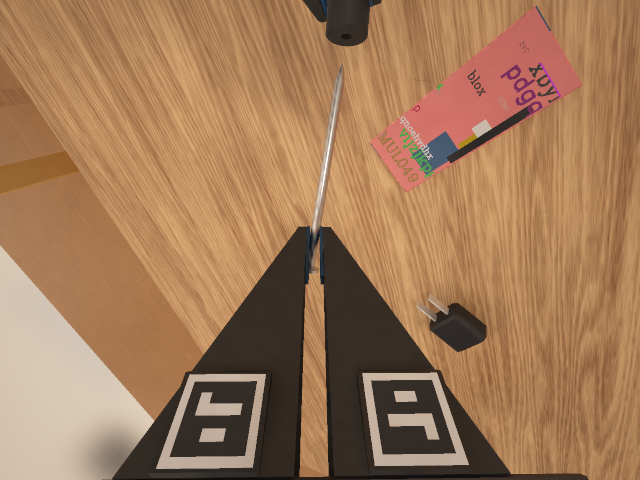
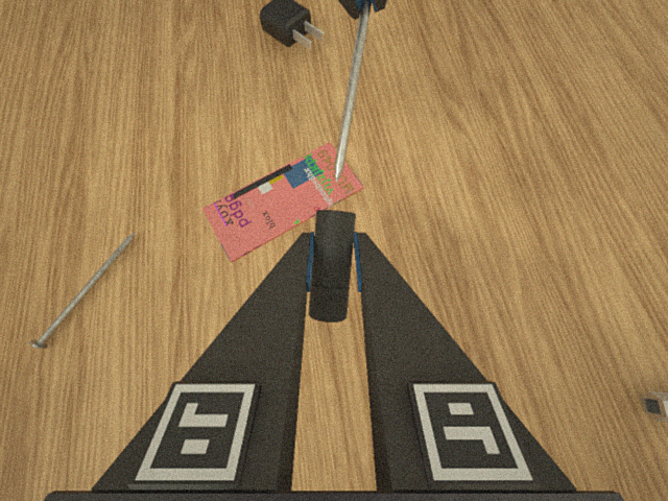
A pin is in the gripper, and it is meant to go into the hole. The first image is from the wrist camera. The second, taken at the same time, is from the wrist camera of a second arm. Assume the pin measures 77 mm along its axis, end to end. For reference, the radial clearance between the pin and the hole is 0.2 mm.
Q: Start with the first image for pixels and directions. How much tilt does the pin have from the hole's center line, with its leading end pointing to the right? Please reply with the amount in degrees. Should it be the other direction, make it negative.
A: +5

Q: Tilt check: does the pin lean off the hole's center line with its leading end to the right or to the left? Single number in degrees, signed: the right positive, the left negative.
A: +5

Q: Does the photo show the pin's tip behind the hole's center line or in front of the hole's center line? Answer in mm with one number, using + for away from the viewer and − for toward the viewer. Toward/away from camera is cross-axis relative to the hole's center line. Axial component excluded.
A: -3.7
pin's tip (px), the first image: [342, 64]
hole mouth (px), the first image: [346, 36]
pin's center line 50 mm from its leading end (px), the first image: [319, 204]
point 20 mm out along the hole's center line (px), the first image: [342, 96]
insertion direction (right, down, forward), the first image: [0.06, -0.98, -0.19]
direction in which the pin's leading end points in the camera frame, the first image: [0.16, -0.97, -0.19]
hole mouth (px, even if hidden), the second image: [336, 211]
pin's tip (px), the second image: [336, 181]
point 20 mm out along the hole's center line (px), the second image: [340, 158]
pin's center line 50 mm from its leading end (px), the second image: [360, 37]
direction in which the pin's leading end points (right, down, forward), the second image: [-0.17, 0.98, 0.10]
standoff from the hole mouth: 10.5 mm
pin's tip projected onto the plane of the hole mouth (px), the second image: [334, 210]
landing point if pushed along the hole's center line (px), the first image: [344, 31]

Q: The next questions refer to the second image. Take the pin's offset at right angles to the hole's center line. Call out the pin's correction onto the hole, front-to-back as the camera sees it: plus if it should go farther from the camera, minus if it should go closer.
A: +3.7 mm

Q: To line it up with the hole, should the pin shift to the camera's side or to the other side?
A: the other side
